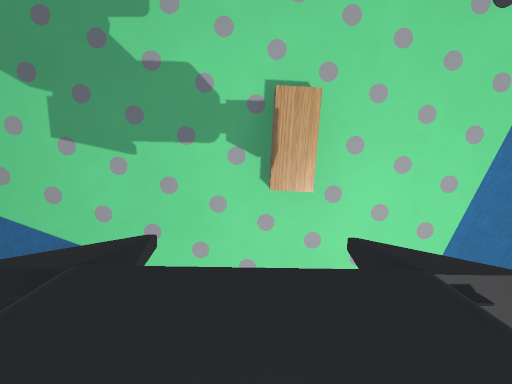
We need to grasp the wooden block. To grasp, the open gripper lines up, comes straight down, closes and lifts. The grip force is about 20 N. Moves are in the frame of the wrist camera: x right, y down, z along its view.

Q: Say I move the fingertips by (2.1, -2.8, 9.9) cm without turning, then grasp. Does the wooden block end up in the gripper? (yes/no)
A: no

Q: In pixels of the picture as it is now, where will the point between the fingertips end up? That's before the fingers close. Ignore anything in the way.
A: (276, 190)

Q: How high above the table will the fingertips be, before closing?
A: 2.4 cm
